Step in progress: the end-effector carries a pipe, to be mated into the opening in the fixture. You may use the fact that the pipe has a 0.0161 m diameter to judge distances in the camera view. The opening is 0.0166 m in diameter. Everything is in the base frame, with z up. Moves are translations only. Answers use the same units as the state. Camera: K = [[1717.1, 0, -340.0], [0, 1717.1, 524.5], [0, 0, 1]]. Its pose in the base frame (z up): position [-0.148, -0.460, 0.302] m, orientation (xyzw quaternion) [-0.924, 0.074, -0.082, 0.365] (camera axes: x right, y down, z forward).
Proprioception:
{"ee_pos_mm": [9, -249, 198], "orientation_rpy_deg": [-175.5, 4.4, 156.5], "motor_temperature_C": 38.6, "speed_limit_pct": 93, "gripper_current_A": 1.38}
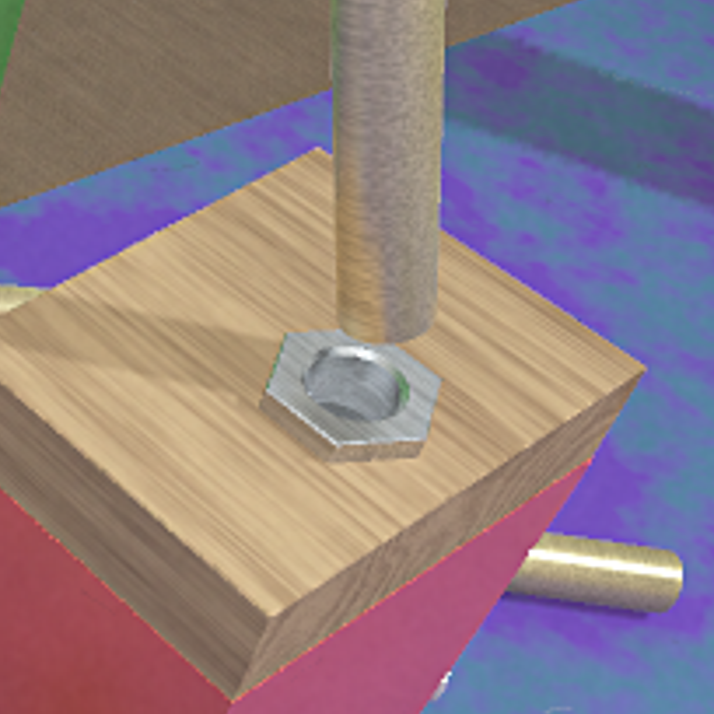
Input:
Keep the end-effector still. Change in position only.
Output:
[0, 0, 0]
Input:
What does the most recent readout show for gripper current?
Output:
1.38 A
